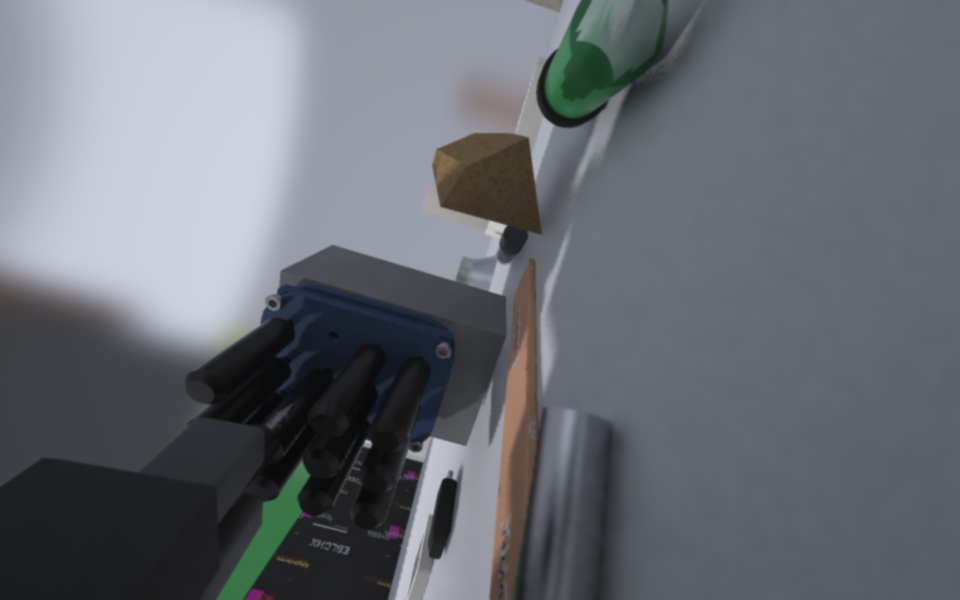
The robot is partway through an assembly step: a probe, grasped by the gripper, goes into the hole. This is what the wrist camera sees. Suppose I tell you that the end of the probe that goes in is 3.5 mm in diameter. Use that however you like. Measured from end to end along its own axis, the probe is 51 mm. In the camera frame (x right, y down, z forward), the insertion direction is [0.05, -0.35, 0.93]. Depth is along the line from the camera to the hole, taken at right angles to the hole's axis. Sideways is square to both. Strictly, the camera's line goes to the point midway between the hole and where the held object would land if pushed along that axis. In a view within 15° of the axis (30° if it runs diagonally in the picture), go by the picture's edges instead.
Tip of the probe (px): [293, 403]
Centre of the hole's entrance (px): [333, 336]
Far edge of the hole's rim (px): [330, 339]
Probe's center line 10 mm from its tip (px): [272, 426]
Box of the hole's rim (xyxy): [328, 332, 338, 341]
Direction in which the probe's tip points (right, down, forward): [0.11, -0.38, 0.92]
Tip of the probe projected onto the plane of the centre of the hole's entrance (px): [338, 352]

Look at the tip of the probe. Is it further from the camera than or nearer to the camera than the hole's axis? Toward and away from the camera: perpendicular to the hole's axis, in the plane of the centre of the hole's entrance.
Further

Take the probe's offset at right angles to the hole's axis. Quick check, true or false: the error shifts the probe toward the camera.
False

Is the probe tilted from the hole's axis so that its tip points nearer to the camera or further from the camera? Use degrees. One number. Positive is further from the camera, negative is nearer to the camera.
-3

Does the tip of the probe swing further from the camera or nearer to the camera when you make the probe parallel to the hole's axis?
Further
